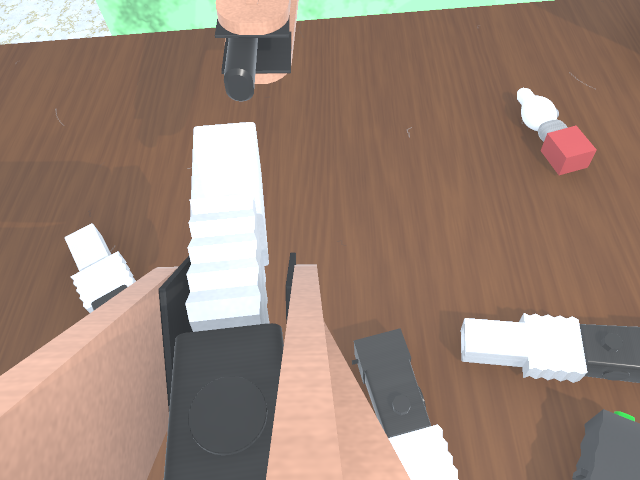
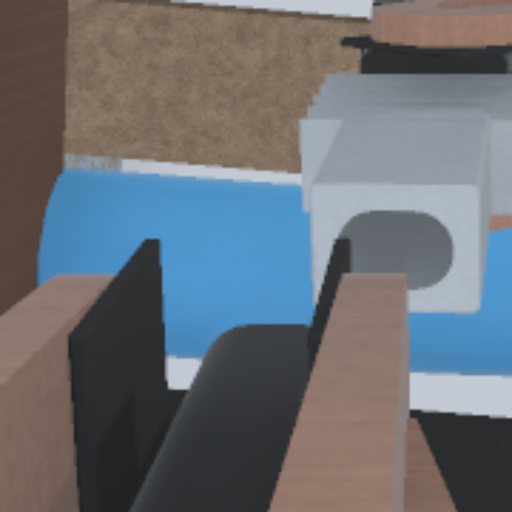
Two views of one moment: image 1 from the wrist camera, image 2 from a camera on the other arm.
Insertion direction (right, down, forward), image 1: [-0.02, -0.82, 0.57]
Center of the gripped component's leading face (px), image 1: (229, 152)

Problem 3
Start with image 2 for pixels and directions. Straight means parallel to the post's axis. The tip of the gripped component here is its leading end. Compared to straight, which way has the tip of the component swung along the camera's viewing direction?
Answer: Away from the camera

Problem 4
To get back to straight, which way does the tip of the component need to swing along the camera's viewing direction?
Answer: Toward the camera
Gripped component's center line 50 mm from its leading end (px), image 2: (436, 104)

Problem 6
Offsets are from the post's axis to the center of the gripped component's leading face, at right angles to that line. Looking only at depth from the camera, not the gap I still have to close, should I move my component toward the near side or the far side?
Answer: Toward the far side.

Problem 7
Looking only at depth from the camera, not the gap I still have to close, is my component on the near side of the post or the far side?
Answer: It's on the near side.

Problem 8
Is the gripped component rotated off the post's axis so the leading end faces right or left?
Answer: Left

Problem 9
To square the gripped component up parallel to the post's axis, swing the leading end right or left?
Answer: Right
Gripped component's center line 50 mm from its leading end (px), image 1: (236, 379)
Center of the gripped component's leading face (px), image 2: (395, 250)
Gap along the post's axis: 29.2 mm
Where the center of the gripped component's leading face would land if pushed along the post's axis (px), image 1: (238, 63)

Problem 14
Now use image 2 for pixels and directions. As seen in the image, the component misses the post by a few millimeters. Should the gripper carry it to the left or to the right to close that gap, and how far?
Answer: To the left, 6.9 mm

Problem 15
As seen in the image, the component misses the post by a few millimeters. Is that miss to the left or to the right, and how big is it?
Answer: To the right, 6.9 mm
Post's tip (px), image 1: (238, 88)
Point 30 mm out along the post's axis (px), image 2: (314, 257)

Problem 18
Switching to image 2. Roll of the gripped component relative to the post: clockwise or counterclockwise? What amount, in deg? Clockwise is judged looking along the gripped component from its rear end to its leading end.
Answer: 0 deg
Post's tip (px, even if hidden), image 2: (278, 369)
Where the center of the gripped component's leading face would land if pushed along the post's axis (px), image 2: (383, 357)
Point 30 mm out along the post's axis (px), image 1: (229, 178)

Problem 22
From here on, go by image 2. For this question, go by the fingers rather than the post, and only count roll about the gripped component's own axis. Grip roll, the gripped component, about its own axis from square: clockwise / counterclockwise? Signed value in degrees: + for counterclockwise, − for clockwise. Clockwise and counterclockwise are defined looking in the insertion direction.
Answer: 0
